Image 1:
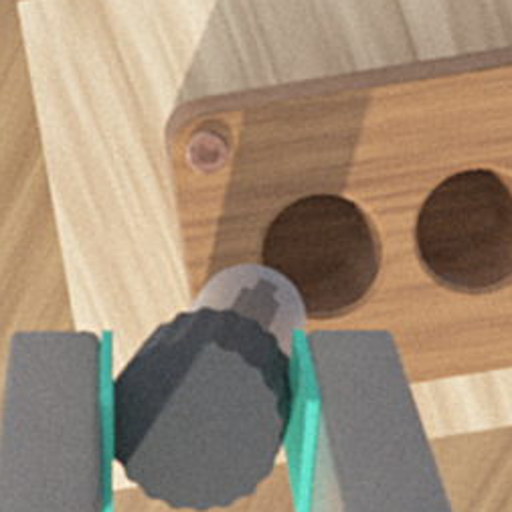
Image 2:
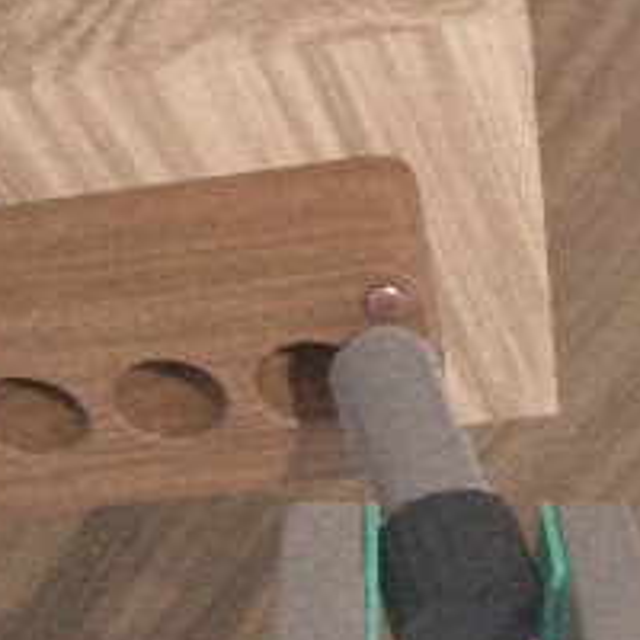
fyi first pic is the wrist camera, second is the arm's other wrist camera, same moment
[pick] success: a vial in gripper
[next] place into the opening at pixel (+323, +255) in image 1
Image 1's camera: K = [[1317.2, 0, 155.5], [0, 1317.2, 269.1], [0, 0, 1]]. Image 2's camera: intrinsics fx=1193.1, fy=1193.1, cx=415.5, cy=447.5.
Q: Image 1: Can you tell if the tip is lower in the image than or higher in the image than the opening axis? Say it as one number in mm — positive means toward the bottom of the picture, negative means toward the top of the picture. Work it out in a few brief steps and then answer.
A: Tip at (251,316), opening at (323,255)
Gap along the axis ≈ 3.4 mm
Pushed straight in, it lands at (248,311)
Its miss has a component of 55.3 px toward the bottom of the picture
Scale that way ≈ 6.51 px/mm
Offset = 55.3 / 6.51 = 8.5 mm
=> 8.5
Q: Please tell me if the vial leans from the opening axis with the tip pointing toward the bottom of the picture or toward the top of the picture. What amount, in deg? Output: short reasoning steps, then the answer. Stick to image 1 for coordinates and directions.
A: Tip at (251,316)
30 mm back along its center line: (219,375)
If it were straight, that would be at (275,374)
The difference has a component of 1.8 px toward the bottom of the picture
At about 7.63 px/mm, that's 1.8 / 7.63 = 0.2 mm
Its tail end leans asin(0.2 / 30) = 0° that way
=> 0 degrees
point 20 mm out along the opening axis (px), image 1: (346,284)
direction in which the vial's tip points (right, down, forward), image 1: [0.20, -0.21, 0.96]
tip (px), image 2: (380,363)
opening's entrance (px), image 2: (311,386)
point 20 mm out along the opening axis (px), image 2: (307,482)
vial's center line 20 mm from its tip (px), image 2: (413,457)
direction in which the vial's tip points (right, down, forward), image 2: [-0.26, -0.72, 0.65]
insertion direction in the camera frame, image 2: [-0.03, -0.75, 0.67]
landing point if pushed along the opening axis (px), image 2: (380,347)
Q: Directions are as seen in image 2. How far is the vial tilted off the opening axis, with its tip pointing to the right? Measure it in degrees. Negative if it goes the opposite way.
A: -13
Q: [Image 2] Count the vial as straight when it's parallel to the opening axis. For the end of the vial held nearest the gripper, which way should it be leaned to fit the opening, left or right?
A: left
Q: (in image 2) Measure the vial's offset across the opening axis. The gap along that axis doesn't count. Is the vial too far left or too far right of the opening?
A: right
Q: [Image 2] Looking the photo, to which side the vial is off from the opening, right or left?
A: Right
